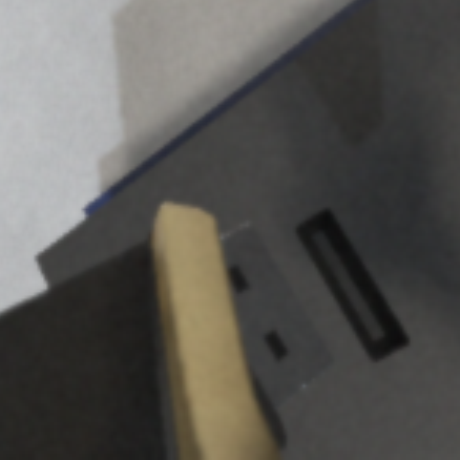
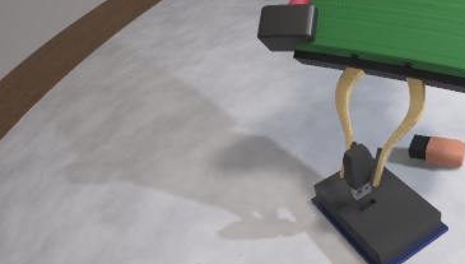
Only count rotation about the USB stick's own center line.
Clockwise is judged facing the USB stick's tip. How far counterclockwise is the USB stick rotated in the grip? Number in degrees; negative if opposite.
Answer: 31

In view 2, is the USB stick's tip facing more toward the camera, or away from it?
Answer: Away

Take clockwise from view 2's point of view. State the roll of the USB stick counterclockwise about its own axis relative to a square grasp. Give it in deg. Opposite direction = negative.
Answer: -31
